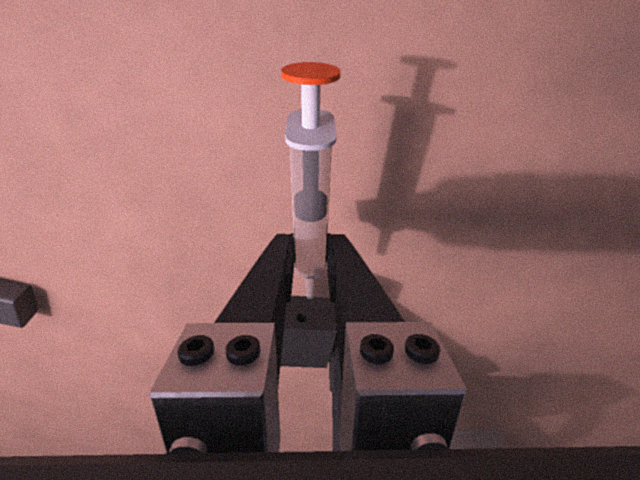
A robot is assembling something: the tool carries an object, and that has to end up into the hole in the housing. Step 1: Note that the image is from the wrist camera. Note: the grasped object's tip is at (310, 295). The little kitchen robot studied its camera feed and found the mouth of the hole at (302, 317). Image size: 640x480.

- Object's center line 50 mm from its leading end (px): (310, 209)
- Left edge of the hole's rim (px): (296, 316)
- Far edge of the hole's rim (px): (303, 312)
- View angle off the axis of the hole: 36 deg
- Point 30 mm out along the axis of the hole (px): (308, 277)
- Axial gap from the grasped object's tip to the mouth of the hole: 20.0 mm
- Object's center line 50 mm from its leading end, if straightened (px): (324, 207)
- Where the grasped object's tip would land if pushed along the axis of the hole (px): (306, 320)
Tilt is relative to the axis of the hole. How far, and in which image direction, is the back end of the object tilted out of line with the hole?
6° to the left
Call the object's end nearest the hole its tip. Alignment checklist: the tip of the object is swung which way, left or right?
right
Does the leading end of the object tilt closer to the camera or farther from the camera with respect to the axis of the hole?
Farther
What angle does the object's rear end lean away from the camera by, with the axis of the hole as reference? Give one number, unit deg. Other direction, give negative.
-3
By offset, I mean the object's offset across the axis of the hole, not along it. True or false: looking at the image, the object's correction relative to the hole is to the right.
False
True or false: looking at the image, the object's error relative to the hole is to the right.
True
